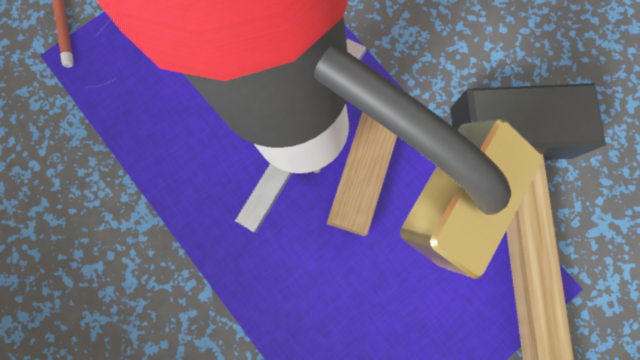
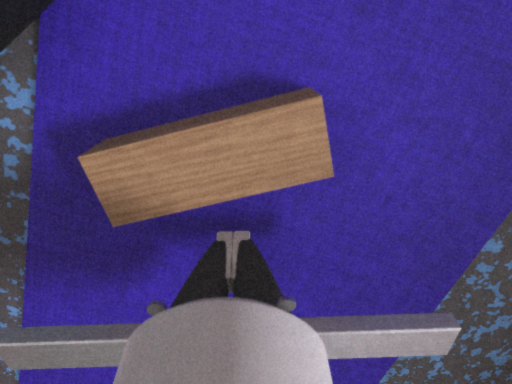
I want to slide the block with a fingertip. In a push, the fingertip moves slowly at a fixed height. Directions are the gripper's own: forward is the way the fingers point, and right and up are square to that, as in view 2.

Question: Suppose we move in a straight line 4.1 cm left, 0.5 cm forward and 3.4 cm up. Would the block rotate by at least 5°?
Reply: Yes

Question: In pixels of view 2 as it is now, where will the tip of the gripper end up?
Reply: (120, 166)

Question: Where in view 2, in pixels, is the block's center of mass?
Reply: (211, 156)
